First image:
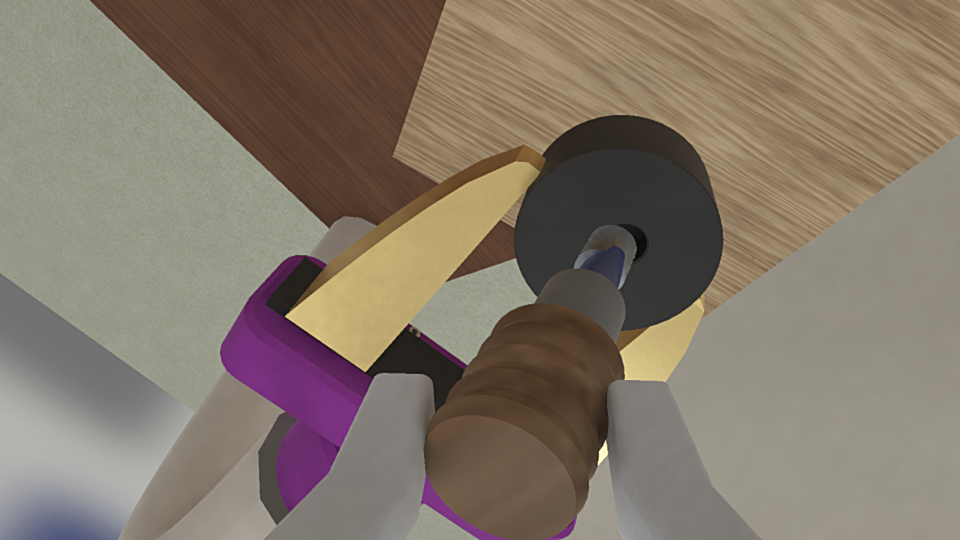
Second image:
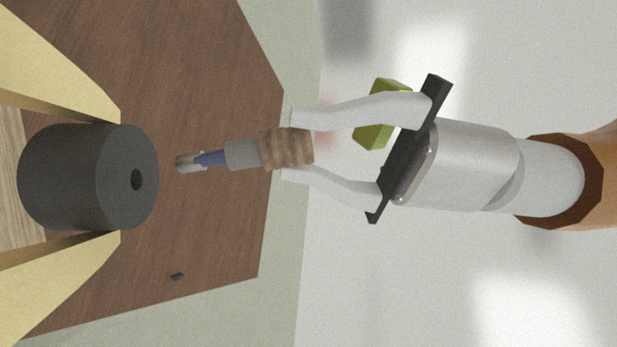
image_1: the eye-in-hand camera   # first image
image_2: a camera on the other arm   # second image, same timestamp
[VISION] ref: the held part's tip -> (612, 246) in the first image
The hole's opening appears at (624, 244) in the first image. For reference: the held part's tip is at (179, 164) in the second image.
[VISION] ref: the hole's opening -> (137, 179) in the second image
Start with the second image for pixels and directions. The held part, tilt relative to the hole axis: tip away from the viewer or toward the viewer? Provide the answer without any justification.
Away

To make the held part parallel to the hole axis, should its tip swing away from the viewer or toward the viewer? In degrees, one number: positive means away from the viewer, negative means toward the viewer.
-5.4

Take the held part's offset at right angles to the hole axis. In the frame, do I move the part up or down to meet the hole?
down

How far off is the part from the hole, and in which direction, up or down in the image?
8.1 mm up
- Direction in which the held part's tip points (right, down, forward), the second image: [-0.99, 0.16, -0.03]
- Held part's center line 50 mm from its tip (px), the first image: (546, 380)
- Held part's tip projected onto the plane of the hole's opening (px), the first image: (614, 211)
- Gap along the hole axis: 18.6 mm
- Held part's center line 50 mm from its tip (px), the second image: (271, 149)

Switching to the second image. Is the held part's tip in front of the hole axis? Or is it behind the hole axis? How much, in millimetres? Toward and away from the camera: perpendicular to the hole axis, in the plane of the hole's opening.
Behind, 5.3 mm

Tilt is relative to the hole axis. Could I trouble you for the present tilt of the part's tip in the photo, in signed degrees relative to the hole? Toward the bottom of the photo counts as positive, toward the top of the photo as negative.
+9.1°

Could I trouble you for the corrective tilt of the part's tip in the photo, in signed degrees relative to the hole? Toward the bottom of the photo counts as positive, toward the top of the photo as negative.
-9.1°
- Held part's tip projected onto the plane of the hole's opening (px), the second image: (142, 163)
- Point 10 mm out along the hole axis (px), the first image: (624, 264)
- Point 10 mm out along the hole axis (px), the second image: (158, 179)

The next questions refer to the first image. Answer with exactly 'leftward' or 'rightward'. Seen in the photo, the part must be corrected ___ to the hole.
rightward

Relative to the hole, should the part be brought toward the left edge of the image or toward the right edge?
It should be brought toward the right edge.

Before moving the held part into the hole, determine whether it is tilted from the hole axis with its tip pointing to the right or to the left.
Right

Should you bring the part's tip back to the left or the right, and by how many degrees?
The left, 10.4°

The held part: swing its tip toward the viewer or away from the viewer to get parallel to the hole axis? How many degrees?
Toward, 1.9°
